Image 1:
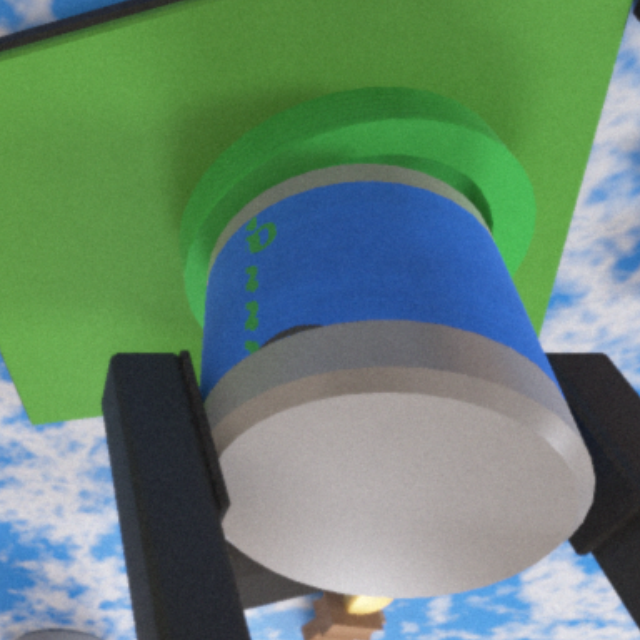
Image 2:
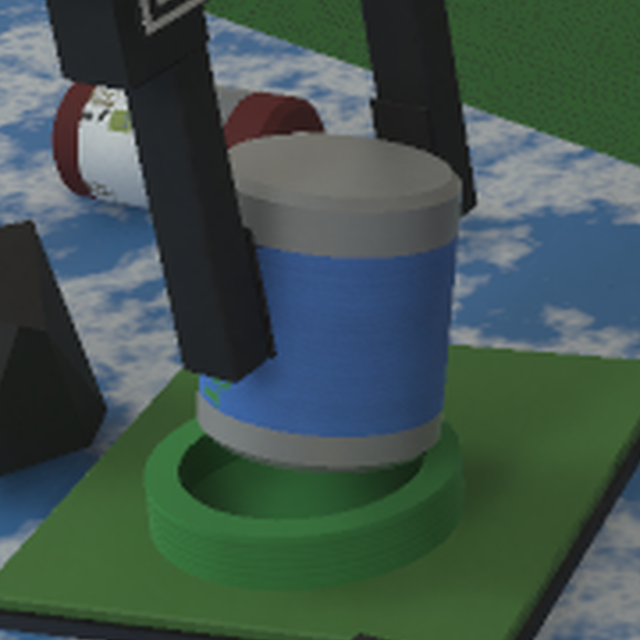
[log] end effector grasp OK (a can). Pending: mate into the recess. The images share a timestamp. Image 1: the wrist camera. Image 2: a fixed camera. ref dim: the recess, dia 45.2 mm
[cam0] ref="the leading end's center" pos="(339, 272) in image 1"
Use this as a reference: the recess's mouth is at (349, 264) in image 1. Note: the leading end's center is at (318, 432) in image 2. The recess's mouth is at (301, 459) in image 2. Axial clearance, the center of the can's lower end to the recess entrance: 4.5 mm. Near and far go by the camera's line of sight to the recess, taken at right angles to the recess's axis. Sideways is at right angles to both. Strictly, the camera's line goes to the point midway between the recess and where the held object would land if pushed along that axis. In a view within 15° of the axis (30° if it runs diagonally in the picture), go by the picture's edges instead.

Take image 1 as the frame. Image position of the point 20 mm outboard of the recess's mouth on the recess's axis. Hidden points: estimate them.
(383, 343)
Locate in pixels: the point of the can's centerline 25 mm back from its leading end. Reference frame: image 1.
(355, 369)
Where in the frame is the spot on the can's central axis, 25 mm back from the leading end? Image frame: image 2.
(327, 301)
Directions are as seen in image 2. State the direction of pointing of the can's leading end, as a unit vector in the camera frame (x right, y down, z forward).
[-0.07, 0.94, 0.33]
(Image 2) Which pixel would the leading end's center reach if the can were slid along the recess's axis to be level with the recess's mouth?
(320, 454)
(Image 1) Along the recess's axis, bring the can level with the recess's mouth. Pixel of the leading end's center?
(333, 256)
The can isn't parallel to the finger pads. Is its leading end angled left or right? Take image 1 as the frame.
Right
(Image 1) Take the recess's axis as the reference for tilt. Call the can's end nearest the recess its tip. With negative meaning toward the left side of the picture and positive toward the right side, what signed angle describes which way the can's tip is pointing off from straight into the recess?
+7°
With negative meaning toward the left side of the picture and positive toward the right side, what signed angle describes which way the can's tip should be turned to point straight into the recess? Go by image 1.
-7°
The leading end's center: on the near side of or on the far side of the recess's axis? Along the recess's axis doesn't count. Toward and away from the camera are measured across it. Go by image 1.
Near side
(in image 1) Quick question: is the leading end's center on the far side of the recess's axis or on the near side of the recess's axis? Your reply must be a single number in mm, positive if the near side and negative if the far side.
3
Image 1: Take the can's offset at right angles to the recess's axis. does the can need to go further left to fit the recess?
no
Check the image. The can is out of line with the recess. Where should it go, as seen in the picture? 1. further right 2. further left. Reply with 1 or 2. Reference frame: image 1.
1
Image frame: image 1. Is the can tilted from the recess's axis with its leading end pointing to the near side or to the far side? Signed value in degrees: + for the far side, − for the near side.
9
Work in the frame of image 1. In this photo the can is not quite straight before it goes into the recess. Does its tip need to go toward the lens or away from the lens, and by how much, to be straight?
Toward the lens, 9°
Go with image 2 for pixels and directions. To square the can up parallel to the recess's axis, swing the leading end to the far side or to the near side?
Far side
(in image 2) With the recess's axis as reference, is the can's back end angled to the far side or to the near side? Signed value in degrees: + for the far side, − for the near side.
6
